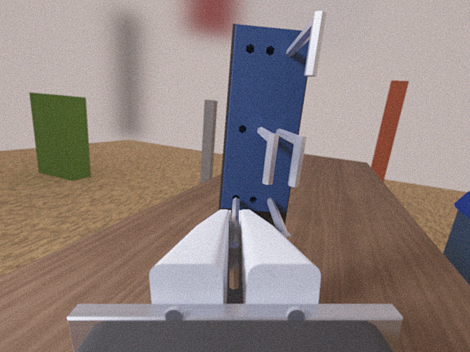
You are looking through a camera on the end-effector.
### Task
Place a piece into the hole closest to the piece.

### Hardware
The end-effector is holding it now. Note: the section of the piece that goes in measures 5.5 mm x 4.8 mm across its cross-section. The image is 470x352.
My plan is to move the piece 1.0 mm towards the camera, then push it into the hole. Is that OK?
Not yet. Swing the piece's back end 3° towards the camera, pivoting on its tip. Twist it 5° clockwise, as seen from its back end. Then make that move, and push it straight in.
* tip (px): (236, 200)
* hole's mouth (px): (236, 198)
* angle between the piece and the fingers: 4°
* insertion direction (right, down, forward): [0.00, -0.25, 0.97]
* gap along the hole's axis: 1.9 mm
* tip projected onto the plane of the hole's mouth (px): (236, 199)
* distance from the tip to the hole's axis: 1.0 mm
